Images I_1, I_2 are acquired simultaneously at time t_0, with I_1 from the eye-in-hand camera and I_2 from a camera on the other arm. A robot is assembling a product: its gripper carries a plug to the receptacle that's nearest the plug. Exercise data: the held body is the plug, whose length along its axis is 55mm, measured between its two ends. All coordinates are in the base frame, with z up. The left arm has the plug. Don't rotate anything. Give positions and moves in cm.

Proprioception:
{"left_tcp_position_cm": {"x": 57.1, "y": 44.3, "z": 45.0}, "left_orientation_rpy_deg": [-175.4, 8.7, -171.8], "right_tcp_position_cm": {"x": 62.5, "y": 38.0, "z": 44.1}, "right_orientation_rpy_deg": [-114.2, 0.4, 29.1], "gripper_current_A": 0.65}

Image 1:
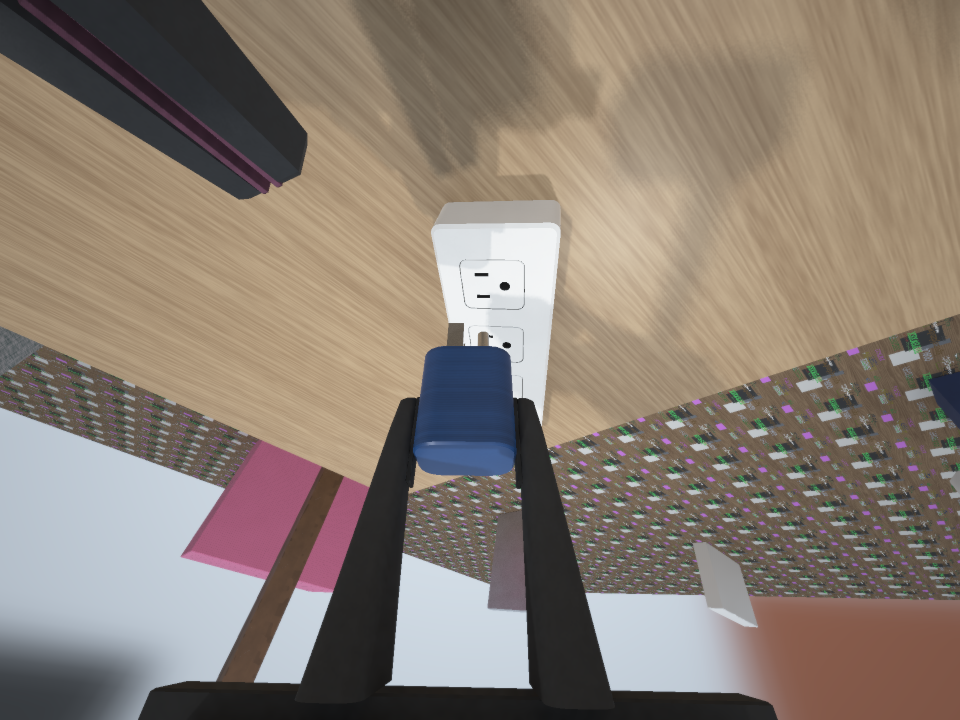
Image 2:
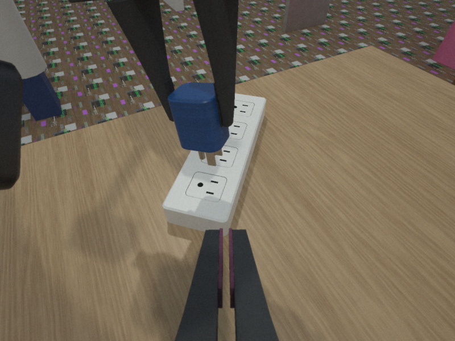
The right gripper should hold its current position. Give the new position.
{"x": 62.5, "y": 38.0, "z": 44.1}
